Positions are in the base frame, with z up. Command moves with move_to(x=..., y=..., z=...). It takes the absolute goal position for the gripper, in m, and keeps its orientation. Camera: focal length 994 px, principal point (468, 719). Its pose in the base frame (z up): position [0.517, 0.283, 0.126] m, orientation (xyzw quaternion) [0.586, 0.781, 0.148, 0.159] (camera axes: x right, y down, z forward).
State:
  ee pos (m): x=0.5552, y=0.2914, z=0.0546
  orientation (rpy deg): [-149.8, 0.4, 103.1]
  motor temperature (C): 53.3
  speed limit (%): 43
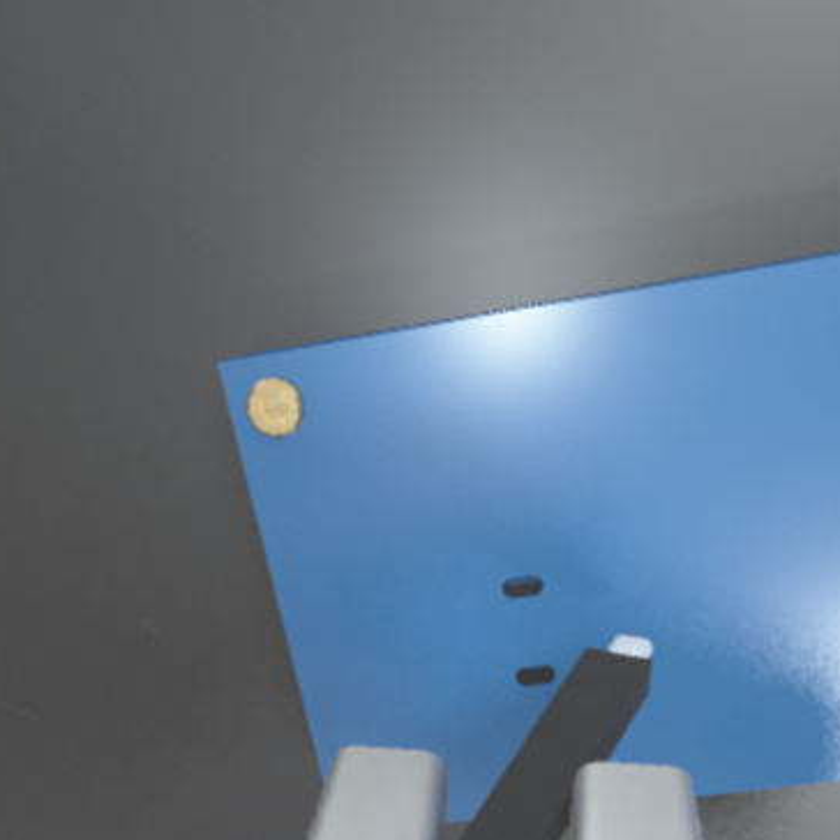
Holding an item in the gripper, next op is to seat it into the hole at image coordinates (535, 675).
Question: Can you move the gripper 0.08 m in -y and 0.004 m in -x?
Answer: move_to(x=0.5512, y=0.2114, z=0.0546)
